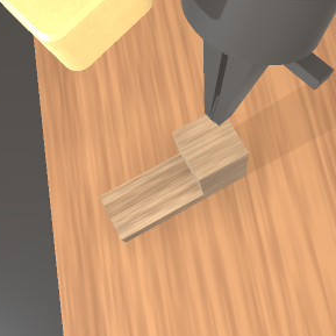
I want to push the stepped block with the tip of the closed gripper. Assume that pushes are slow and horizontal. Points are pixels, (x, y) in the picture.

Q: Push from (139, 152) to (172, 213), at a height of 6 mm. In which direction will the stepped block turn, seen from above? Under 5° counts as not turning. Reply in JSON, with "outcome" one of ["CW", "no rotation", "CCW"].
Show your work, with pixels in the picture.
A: In the picture, it goes mostly down.
The center of mass is at (192, 170). Projected to the push's height, it's at (194, 175).
The push's line passes left of the center of mass.
Pushing down, left of the center of mass, turns it counterclockwise.
Answer: {"outcome": "CCW"}
